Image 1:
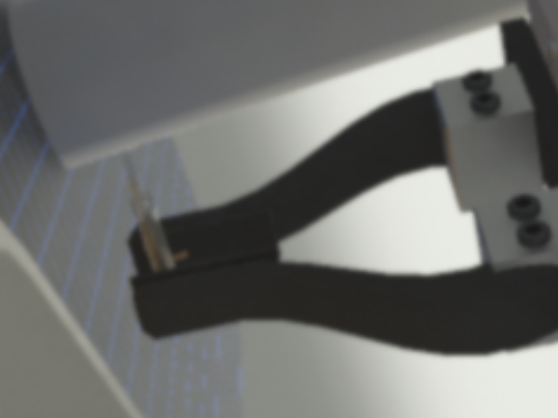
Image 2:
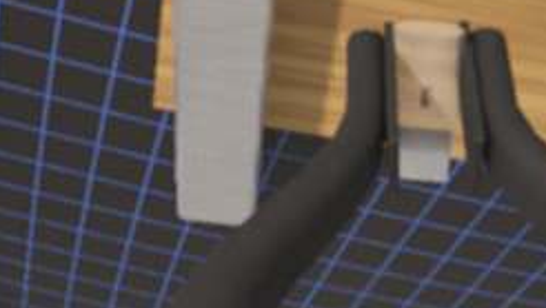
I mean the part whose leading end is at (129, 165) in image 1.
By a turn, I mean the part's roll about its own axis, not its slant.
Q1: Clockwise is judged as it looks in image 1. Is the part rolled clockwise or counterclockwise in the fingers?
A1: counterclockwise
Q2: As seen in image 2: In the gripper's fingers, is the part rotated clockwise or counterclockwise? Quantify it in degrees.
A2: clockwise, 8 degrees
